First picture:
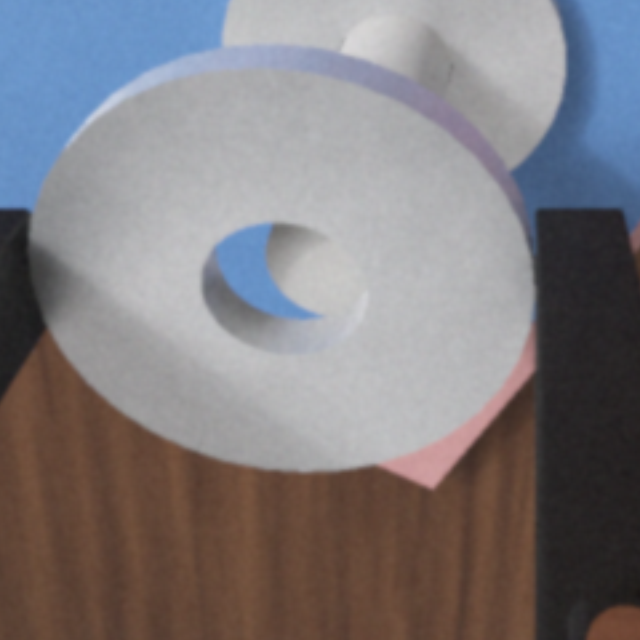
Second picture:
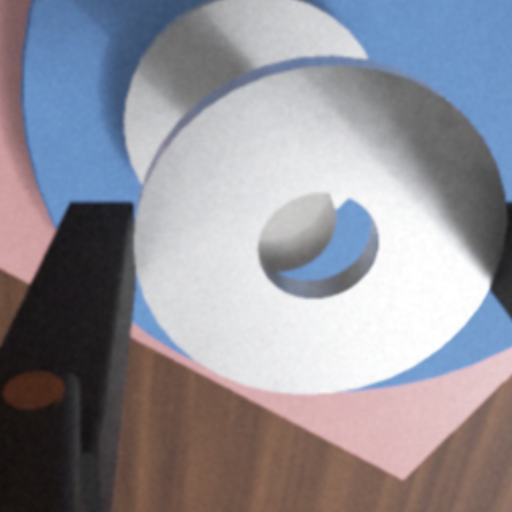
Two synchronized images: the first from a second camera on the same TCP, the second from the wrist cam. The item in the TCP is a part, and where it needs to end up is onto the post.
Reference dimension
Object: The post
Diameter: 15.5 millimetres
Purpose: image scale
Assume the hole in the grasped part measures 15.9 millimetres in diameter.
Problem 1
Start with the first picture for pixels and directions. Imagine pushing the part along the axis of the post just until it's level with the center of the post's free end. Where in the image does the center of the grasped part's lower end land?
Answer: (297, 253)

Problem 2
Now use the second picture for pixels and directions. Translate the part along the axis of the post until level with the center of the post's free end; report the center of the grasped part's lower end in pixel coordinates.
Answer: (311, 228)

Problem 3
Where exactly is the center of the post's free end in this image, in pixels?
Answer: (279, 222)

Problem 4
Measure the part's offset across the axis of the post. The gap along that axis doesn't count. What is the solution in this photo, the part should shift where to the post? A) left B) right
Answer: A

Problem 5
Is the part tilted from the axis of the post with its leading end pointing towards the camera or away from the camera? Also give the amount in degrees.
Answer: towards, 1.1 degrees

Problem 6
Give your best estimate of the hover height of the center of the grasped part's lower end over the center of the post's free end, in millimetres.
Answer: 0.6 mm

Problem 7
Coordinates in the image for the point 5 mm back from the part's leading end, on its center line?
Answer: (318, 247)

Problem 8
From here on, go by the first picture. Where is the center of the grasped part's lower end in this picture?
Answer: (296, 257)

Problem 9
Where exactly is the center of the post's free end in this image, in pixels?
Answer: (342, 260)

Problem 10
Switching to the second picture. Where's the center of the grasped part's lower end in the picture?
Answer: (312, 230)

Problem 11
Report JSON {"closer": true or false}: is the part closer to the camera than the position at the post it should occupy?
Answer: {"closer": false}

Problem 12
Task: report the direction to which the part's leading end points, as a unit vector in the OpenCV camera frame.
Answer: [0.00, -0.45, 0.89]
